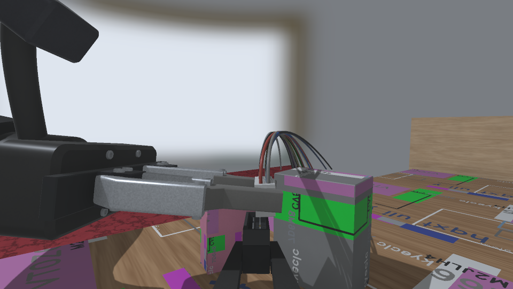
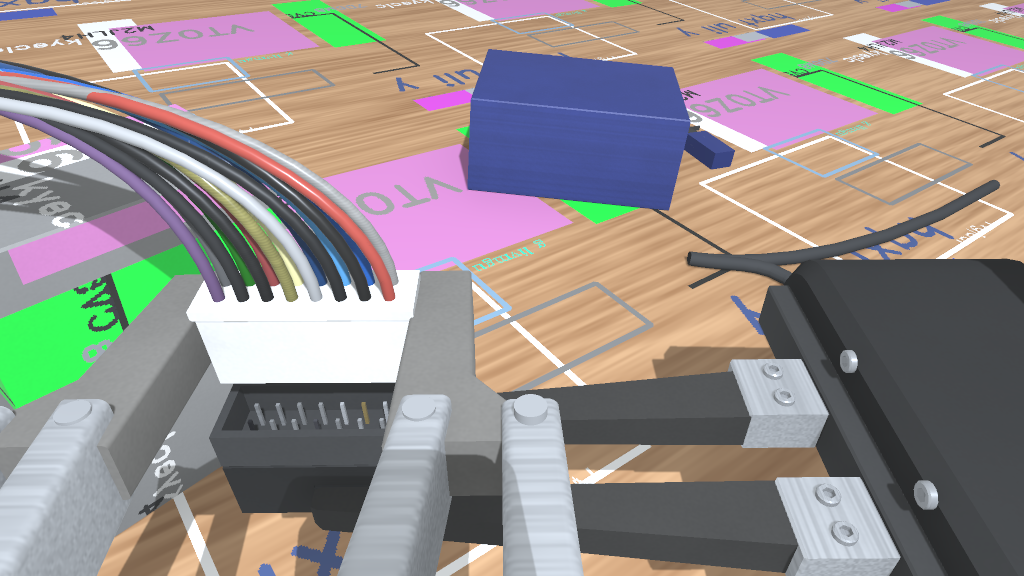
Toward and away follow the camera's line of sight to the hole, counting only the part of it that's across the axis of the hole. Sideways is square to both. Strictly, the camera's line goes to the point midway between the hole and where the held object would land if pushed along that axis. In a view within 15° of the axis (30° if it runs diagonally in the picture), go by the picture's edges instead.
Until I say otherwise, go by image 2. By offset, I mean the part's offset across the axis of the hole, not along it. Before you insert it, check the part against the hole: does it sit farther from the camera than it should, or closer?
Farther
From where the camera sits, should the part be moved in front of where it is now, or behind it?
in front
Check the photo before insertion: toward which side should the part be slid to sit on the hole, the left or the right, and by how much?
The left, 1.8 mm
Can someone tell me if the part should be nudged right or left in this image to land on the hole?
It should be nudged left.
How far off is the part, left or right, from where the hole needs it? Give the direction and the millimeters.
1.8 mm right
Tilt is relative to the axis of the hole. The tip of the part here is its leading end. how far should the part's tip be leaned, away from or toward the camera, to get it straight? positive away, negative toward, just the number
-2°
